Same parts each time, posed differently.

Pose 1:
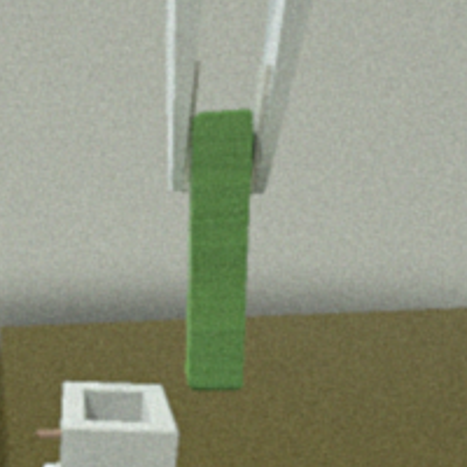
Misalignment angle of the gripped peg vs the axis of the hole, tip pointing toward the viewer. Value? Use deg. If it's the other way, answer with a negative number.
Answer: 6
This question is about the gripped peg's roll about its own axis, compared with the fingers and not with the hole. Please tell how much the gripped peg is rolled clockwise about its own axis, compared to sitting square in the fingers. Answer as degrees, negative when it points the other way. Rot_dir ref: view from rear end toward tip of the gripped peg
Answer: 7
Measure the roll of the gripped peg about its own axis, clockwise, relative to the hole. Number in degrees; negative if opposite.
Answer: 6
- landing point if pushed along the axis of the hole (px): [211, 395]

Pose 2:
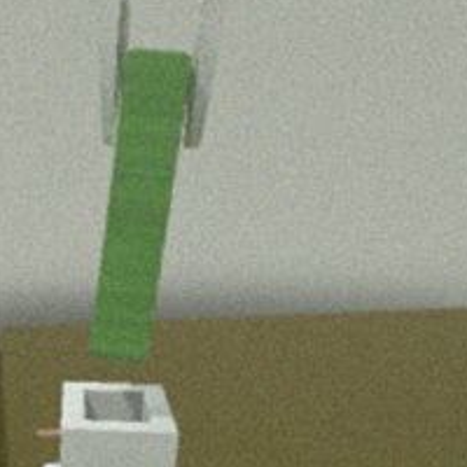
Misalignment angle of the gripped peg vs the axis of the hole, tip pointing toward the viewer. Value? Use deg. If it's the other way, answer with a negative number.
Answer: 9
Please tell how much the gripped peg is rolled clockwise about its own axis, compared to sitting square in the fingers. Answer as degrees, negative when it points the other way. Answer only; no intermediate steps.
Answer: 0
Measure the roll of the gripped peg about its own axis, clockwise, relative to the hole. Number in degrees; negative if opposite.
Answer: 8
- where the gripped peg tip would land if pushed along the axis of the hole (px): [115, 408]

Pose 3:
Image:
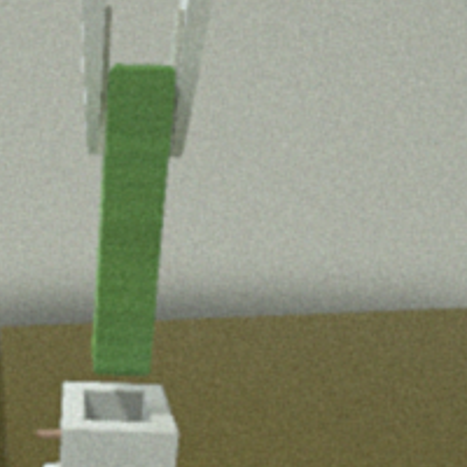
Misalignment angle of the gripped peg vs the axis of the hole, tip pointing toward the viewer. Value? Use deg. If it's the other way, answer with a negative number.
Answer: 0
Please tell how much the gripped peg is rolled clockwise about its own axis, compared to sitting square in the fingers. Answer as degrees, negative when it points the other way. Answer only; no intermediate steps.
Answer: 0
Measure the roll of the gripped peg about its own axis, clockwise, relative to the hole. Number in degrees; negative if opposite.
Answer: 0
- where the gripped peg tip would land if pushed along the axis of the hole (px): [116, 404]

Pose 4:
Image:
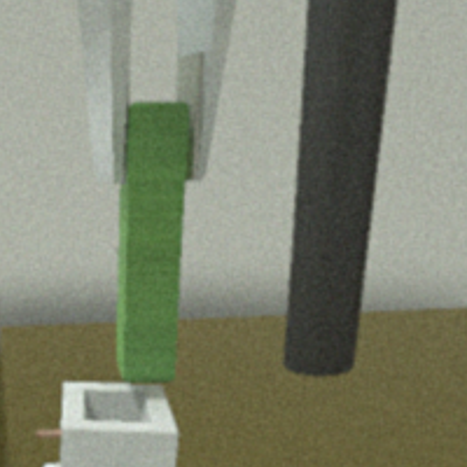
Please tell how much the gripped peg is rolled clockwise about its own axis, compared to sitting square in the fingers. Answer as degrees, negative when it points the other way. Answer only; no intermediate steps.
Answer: 26
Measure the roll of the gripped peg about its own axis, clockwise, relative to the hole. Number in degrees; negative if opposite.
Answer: -2
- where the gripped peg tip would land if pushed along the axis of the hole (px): [142, 389]

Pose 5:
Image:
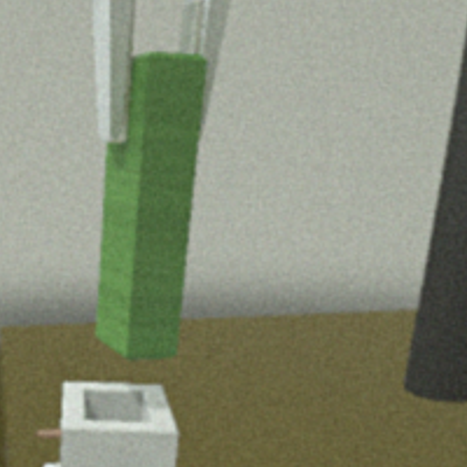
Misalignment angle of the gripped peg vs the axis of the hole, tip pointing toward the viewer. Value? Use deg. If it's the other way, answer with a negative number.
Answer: 0
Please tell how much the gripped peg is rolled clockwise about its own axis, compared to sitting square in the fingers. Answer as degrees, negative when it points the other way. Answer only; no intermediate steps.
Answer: -3
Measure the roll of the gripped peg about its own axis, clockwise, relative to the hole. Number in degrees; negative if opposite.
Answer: -18
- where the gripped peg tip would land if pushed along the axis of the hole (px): [130, 399]

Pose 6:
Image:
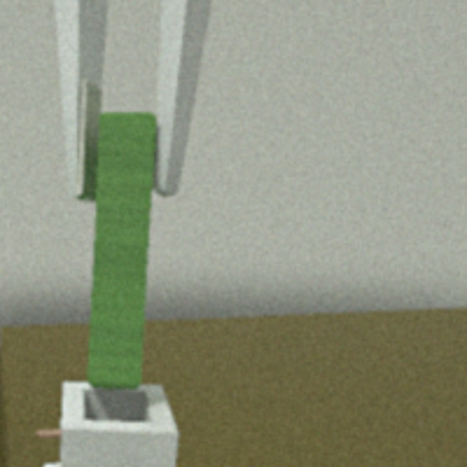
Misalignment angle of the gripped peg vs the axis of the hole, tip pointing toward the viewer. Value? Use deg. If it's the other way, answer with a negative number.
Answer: 14
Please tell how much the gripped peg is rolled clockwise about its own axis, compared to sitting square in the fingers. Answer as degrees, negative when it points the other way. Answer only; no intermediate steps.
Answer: -27
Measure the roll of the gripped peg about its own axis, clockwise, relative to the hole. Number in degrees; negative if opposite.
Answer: 2
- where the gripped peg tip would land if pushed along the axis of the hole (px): [111, 395]

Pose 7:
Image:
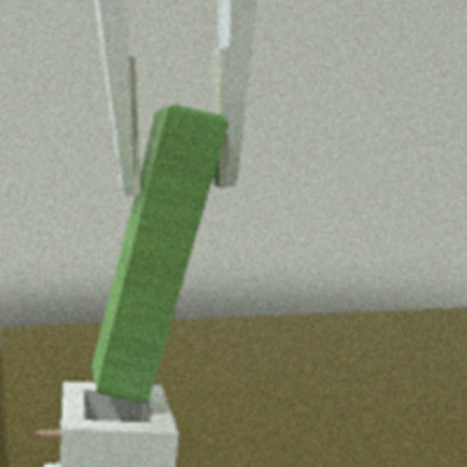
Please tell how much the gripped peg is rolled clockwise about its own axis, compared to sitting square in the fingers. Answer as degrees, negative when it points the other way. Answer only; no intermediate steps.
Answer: -1
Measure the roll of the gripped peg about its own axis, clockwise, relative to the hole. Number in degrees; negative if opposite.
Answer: -1
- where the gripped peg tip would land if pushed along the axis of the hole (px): [116, 401]

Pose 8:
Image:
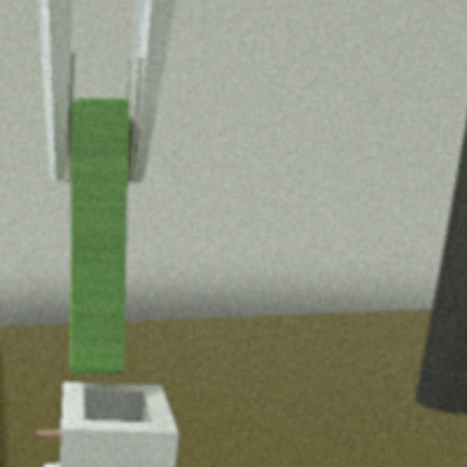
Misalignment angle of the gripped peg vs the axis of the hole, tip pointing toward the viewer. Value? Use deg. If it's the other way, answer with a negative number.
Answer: 10
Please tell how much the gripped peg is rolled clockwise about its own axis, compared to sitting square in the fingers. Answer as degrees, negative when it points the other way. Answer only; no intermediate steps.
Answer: 9
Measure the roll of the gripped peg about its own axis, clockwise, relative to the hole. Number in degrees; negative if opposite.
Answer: -2
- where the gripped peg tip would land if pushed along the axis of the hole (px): [94, 389]
